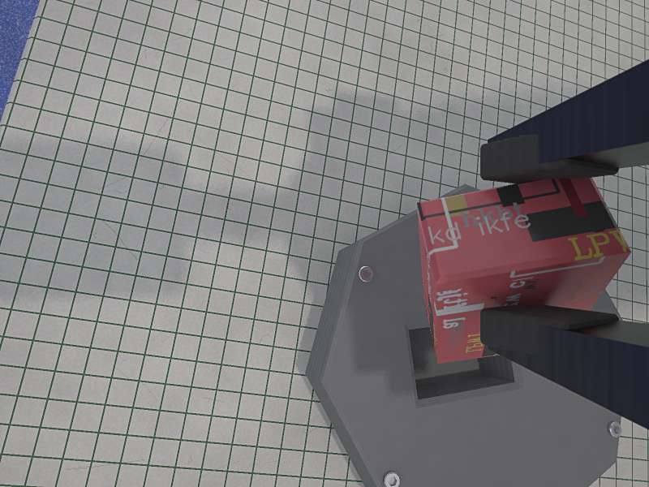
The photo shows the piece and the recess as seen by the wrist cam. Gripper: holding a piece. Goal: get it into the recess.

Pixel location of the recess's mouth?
[466, 357]
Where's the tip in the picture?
[489, 323]
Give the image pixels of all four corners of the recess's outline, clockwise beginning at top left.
[411, 329], [507, 317], [518, 383], [420, 400]
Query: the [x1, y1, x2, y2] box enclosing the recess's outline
[411, 317, 518, 400]
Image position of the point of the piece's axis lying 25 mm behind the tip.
[499, 286]
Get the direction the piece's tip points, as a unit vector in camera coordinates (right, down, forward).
[0.22, 0.52, 0.83]
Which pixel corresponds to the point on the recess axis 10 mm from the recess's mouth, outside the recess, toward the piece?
[484, 359]
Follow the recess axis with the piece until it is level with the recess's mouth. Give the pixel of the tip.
[451, 323]
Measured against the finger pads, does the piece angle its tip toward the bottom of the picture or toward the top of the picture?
Down
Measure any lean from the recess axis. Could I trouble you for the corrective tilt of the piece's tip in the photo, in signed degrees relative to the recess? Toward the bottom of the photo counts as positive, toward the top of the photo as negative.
-19°
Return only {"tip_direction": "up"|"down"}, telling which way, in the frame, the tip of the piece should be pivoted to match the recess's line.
{"tip_direction": "up"}
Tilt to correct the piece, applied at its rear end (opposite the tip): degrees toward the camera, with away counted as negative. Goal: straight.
-30°
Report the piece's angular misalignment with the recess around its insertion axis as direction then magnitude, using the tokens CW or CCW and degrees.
CW 3
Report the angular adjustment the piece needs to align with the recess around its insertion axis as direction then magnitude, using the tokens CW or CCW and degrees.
CCW 3
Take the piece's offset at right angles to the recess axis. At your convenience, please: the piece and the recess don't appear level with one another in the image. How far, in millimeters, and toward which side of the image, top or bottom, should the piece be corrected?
Toward the bottom, 10.7 mm
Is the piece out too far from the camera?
No
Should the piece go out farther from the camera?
Yes
